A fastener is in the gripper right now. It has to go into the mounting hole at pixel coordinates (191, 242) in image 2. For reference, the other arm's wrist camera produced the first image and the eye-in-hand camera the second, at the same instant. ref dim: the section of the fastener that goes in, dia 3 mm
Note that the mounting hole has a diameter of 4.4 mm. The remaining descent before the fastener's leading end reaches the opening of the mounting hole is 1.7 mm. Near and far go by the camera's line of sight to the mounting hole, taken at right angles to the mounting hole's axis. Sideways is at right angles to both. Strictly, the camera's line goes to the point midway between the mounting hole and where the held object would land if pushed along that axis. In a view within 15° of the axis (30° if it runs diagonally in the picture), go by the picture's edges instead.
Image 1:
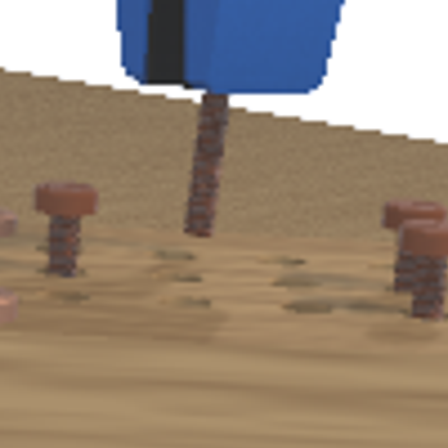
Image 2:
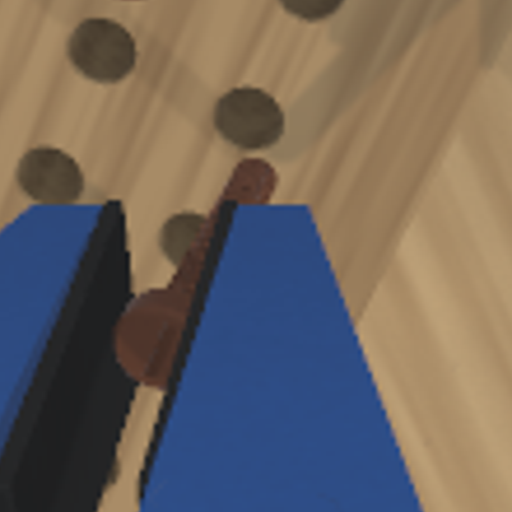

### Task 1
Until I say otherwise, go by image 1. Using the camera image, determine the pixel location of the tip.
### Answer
(198, 233)
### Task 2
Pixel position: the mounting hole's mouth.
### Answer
(281, 260)
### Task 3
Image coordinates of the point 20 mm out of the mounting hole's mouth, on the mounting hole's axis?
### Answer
(296, 46)
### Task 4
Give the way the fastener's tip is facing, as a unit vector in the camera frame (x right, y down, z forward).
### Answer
[-0.12, 0.97, 0.20]
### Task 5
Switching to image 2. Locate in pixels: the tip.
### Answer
(256, 176)
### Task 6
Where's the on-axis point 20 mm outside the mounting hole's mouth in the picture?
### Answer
(107, 407)
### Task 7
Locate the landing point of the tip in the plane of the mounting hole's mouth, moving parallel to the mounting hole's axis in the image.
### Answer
(262, 164)
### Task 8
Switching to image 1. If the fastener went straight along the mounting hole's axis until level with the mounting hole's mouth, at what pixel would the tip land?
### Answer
(196, 252)
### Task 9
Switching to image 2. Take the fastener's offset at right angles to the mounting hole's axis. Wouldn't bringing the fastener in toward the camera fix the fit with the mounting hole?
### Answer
No
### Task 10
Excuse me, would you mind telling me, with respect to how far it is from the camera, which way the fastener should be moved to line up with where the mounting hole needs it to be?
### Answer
Farther from the camera
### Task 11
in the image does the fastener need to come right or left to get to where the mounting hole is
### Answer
left
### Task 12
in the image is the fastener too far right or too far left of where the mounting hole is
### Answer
too far right
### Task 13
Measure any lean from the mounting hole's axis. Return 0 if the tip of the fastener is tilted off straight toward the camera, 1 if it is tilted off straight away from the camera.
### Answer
0
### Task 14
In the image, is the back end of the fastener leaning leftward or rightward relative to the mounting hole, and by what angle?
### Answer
Leftward, 2°
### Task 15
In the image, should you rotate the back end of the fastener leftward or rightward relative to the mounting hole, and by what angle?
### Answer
Rightward, 2°
